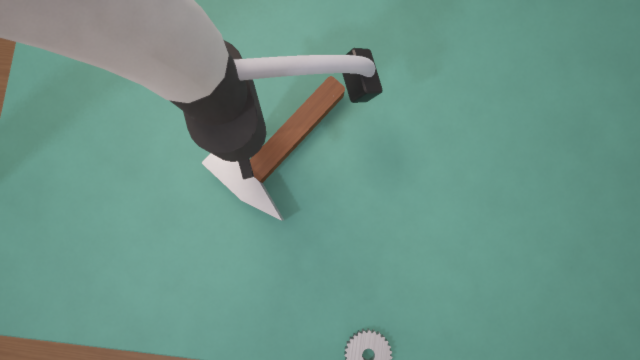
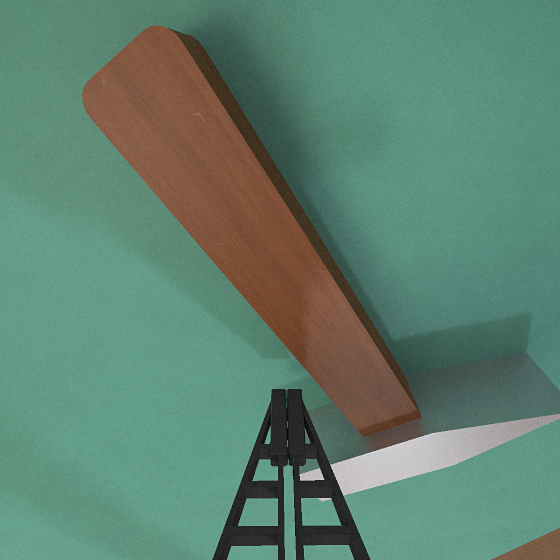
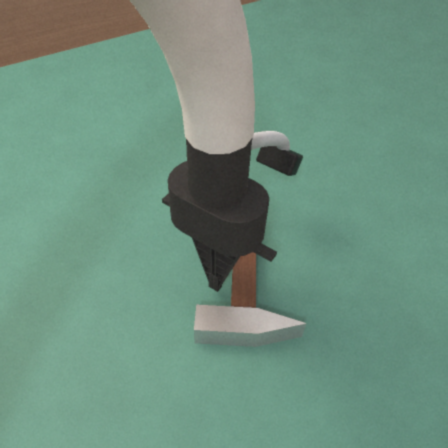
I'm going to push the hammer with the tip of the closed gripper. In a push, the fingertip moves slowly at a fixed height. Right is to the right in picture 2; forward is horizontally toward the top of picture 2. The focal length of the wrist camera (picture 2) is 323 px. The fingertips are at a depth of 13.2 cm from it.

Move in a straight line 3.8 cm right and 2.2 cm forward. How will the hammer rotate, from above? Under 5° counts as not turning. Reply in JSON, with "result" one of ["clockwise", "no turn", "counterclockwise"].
{"result": "clockwise"}
